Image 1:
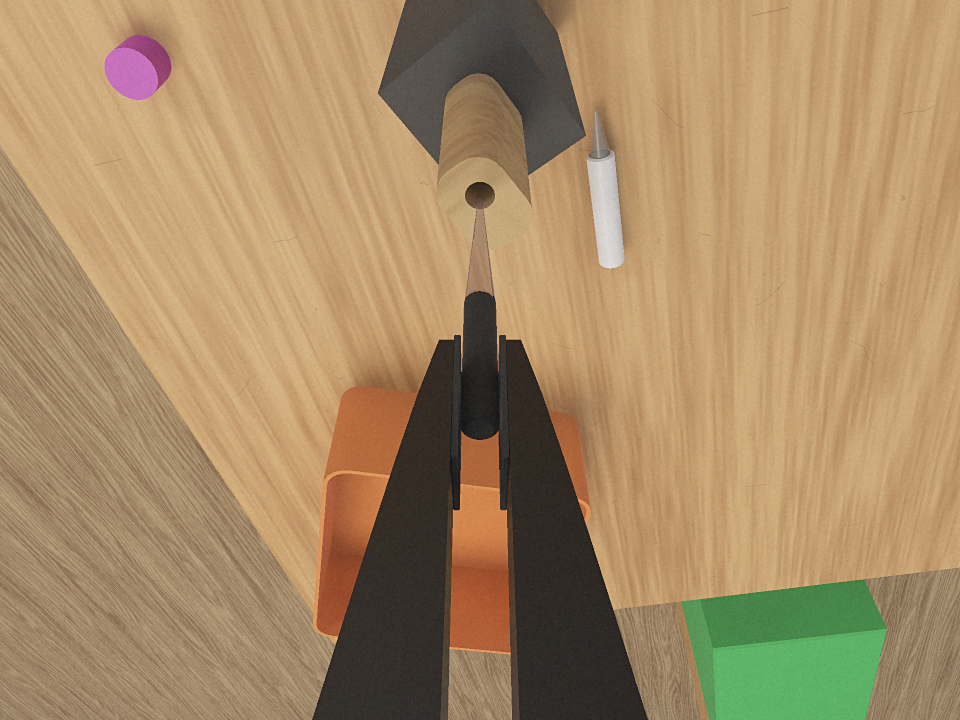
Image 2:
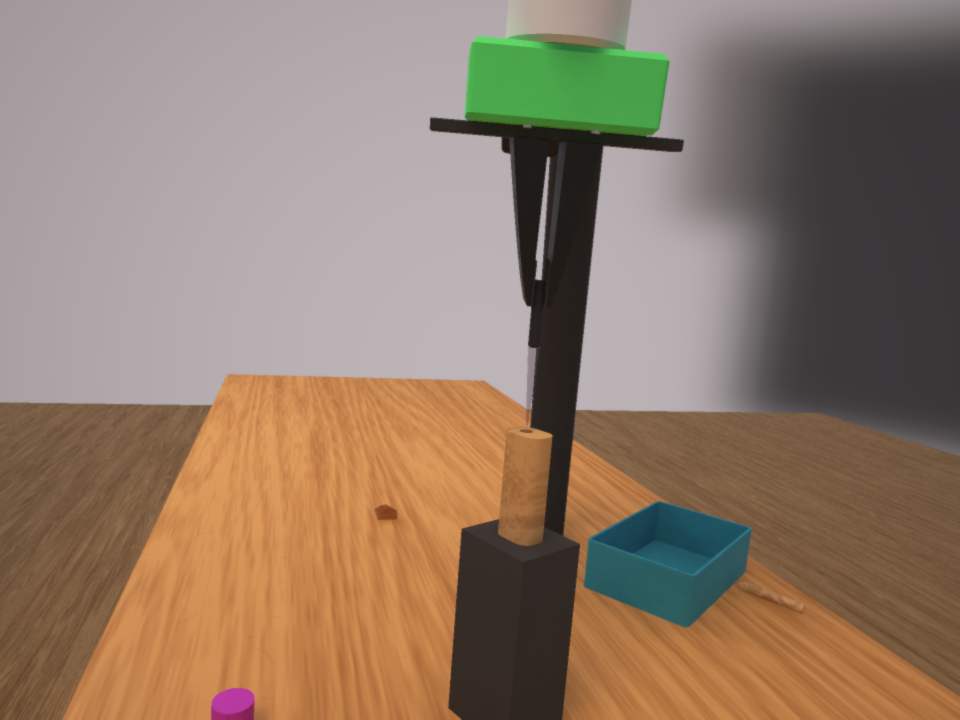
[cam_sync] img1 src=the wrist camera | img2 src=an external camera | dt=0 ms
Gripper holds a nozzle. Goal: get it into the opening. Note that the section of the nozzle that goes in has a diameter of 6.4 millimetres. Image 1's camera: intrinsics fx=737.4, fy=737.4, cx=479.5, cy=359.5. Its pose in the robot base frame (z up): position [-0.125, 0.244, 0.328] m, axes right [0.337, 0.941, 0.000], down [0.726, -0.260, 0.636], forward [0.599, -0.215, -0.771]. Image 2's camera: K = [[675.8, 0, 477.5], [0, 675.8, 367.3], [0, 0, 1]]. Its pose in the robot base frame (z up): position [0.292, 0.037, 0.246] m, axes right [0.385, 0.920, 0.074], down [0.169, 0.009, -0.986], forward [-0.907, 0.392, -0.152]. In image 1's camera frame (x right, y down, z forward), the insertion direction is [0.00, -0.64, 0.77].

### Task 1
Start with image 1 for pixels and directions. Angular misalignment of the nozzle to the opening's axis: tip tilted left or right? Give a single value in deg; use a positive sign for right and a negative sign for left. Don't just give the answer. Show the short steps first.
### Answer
Tip at (479, 200)
50 mm back along its center line: (479, 317)
If it were straight, that would be at (479, 317)
The difference has a component of 0.0 px right
At about 4.95 px/mm, that's 0.0 / 4.95 = 0.0 mm
Its tail end leans asin(0.0 / 50) = 0° that way
Answer: 0
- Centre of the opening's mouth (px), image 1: (480, 195)
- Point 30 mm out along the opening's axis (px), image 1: (480, 257)
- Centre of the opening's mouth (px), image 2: (526, 431)
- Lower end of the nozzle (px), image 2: (526, 424)
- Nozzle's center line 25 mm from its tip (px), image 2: (530, 381)
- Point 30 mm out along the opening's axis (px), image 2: (531, 379)
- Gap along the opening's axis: 3.8 mm
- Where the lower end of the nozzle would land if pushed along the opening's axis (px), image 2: (526, 431)
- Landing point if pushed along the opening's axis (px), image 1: (479, 193)
